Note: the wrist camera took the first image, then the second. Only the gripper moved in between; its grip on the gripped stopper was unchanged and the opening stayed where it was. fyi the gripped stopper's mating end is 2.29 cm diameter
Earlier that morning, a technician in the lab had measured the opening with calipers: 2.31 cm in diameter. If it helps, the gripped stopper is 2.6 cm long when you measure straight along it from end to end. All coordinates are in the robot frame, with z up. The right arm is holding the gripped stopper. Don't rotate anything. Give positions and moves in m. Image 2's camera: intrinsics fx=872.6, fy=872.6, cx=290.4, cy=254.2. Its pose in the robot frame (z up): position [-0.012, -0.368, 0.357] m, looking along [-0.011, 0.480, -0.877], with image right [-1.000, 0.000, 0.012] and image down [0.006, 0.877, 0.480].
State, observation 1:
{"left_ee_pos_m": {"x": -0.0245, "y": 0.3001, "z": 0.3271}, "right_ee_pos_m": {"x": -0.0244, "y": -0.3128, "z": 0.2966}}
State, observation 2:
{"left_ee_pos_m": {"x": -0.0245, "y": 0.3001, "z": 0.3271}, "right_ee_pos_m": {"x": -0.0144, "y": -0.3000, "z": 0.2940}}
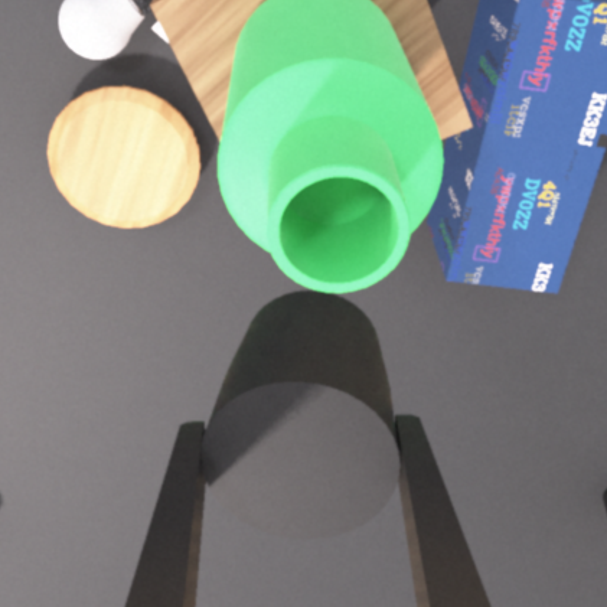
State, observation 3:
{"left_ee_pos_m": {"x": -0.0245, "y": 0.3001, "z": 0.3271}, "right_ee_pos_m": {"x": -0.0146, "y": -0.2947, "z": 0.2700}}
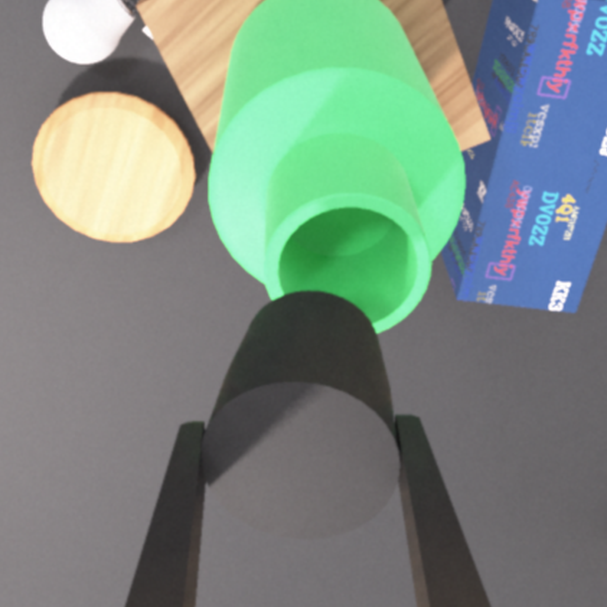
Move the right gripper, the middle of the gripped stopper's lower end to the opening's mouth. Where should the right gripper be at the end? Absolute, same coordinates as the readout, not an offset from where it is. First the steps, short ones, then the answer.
Now at {"x": -0.0146, "y": -0.2947, "z": 0.2700}
Move by {"x": -0.0065, "y": -0.0027, "z": -0.0185}
x: -0.0146 - 0.0065 = -0.0211
y: -0.2947 - 0.0027 = -0.2974
z: 0.2700 - 0.0185 = 0.2515
Answer: {"x": -0.0211, "y": -0.2974, "z": 0.2515}

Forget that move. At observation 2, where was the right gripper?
{"x": -0.0144, "y": -0.3000, "z": 0.2940}
